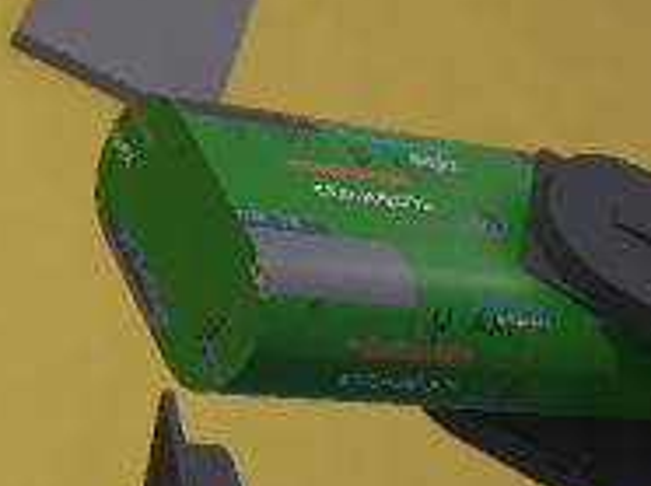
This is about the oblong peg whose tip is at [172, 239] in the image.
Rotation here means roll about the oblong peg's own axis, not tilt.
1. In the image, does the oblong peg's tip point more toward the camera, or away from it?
Toward
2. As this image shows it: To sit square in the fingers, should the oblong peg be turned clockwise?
Yes
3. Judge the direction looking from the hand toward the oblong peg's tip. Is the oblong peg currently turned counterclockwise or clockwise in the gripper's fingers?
Clockwise
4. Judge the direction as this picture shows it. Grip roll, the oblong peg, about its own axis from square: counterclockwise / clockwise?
Counterclockwise
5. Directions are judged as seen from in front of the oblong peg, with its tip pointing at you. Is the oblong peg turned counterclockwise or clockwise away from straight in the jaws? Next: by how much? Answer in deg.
Counterclockwise, 8°
